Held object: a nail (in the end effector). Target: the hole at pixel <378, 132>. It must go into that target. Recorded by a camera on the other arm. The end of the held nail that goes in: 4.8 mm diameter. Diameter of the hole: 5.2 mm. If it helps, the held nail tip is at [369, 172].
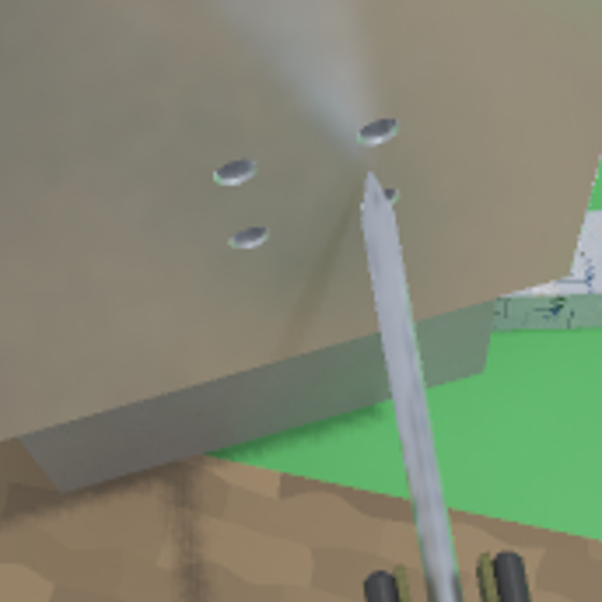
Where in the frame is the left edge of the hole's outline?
[361, 138]
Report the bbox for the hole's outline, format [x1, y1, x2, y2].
[360, 121, 396, 142]
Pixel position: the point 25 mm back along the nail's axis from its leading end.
[397, 330]
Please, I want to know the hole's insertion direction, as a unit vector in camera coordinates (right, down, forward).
[-0.27, -0.92, 0.27]
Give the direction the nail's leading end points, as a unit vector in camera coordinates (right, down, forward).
[-0.15, -0.95, 0.27]
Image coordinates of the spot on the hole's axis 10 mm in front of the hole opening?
[399, 194]
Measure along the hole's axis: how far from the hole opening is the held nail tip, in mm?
1 mm
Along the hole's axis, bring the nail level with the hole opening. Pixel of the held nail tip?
[367, 165]
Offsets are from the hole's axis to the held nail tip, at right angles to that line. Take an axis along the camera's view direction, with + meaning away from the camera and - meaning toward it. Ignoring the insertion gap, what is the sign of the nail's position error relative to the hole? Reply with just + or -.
+
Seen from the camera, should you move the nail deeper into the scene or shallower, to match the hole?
Shallower
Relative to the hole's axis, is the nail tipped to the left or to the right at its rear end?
Left
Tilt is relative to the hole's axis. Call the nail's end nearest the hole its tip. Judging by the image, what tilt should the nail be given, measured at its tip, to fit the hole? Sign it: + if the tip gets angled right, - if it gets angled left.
-7°
